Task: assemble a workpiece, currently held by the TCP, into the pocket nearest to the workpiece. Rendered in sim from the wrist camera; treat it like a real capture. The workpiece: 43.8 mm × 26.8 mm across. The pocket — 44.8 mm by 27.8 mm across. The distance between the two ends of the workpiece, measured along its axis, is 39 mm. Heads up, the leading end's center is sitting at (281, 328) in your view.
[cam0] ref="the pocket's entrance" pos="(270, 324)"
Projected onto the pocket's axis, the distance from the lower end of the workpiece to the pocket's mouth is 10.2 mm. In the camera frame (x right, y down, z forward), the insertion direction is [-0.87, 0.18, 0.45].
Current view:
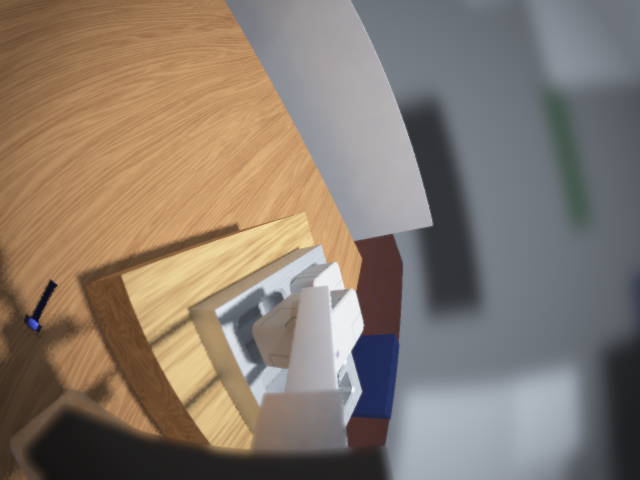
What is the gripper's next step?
Shift the workpiece 2.2 mm up in the image and 2.8 mm away from the camera. Then guide it straight in.

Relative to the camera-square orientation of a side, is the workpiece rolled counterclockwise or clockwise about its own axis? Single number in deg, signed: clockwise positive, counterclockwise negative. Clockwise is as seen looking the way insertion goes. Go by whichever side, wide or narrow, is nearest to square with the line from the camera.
-31
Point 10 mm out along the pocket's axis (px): (283, 324)
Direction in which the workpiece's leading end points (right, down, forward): [-0.86, 0.17, 0.48]
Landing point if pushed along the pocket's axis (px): (267, 327)
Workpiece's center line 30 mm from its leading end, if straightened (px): (329, 327)
